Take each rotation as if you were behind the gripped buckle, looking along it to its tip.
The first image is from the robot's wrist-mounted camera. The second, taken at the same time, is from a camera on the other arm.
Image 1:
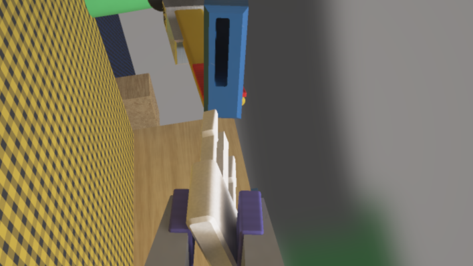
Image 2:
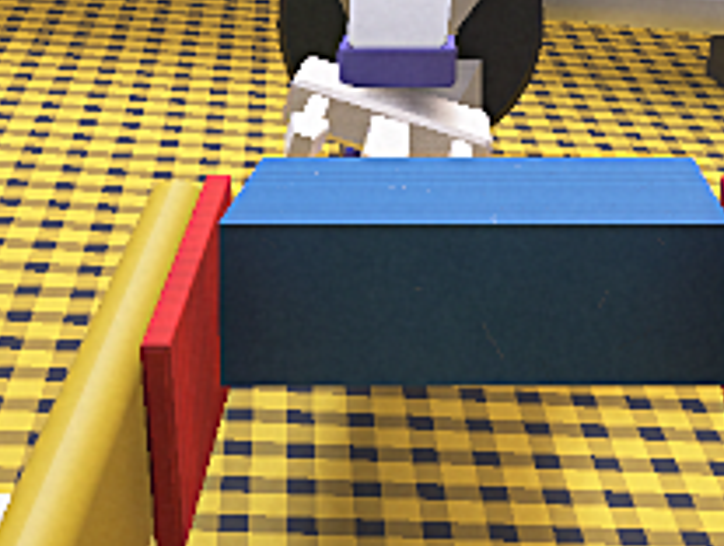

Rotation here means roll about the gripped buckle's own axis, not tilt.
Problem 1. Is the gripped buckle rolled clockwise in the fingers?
no
